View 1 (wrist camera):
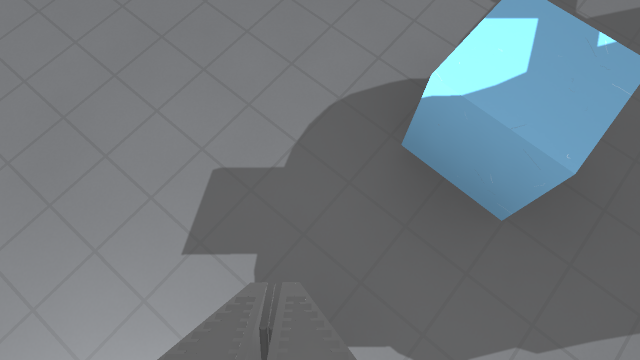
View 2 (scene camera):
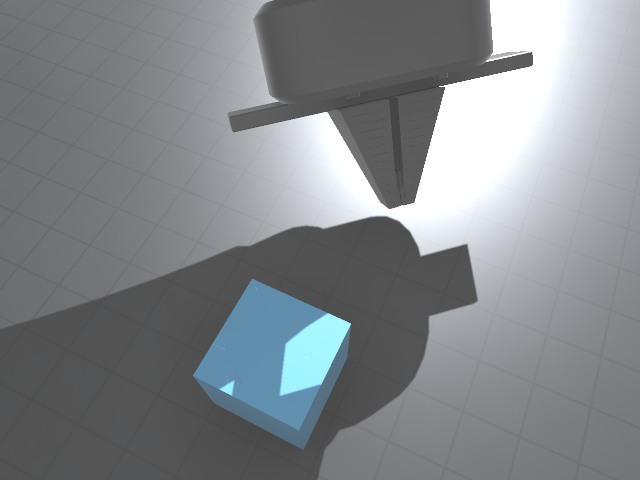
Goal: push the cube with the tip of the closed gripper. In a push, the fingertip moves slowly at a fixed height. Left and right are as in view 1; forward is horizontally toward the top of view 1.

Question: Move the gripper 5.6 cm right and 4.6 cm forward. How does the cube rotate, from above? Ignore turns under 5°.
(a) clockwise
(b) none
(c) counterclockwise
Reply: b
